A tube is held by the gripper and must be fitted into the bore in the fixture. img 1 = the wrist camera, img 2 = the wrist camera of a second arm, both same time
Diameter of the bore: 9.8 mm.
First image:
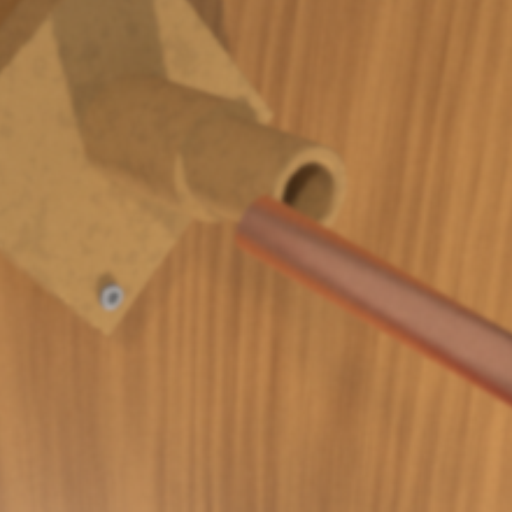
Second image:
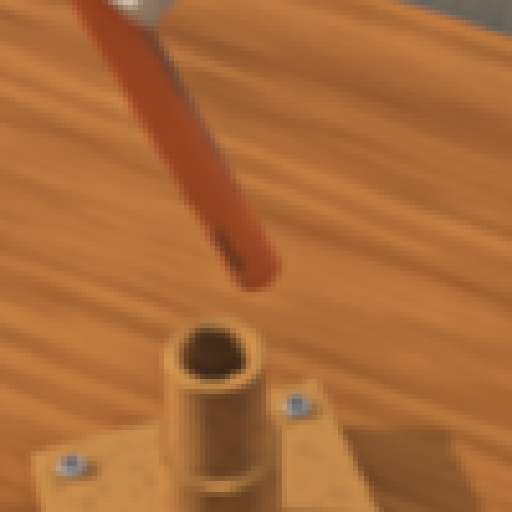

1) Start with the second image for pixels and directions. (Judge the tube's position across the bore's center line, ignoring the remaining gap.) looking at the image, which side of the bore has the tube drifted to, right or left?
right
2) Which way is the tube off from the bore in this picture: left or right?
right
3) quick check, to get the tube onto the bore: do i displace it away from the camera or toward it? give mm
toward the camera, 11.9 mm
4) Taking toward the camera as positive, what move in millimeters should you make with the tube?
11.9 mm
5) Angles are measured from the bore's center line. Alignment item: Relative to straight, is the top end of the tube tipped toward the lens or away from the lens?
The top end is tipped 6° toward the lens.
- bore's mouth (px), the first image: [310, 196]
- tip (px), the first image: [255, 222]
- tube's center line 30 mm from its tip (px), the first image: [447, 332]
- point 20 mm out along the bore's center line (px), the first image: [413, 236]
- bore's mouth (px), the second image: [215, 352]
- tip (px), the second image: [256, 269]
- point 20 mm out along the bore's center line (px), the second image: [212, 255]
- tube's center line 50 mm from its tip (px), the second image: [127, 44]
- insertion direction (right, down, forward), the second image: [-0.01, 0.69, 0.72]
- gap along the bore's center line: 0.43 cm
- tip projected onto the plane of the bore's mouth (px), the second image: [256, 289]
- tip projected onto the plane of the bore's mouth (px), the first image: [234, 213]
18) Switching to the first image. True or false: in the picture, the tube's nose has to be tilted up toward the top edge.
False
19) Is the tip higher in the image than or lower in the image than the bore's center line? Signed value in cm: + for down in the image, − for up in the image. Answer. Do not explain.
0.59
